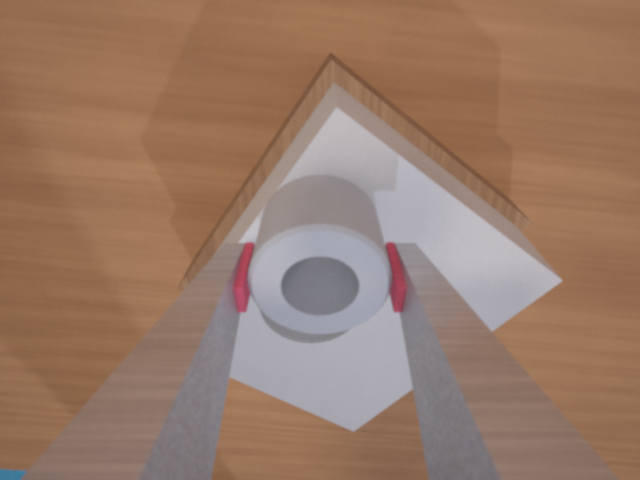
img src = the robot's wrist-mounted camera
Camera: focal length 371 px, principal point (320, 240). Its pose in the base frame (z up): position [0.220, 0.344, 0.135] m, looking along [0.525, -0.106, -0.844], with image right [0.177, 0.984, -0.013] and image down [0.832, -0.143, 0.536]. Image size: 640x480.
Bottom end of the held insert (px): (320, 228)
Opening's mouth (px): (309, 308)
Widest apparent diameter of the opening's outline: 101 px
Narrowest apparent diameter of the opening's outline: 75 px
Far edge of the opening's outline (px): (308, 343)
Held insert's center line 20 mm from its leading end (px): (320, 278)
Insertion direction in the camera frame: [0.01, -0.54, 0.84]
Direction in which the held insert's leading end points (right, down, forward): [0.00, -0.57, 0.82]
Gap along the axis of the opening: 1.7 mm
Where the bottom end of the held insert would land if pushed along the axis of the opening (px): (320, 224)
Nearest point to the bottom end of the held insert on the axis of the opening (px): (309, 312)

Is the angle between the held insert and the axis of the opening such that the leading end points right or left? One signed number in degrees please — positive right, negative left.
-1

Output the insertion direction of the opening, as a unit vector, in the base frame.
[0.00, 0.00, -1.00]

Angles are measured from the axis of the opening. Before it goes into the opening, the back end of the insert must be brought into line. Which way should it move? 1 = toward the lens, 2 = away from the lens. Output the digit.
1

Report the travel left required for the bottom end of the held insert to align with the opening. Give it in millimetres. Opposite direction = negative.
1.9

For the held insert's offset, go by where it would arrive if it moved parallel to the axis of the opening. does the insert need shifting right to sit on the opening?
no

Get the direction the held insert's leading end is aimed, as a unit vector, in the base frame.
[-0.04, -0.01, -1.00]

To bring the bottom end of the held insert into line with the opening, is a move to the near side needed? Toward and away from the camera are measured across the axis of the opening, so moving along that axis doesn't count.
No
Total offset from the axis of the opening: 29.5 mm
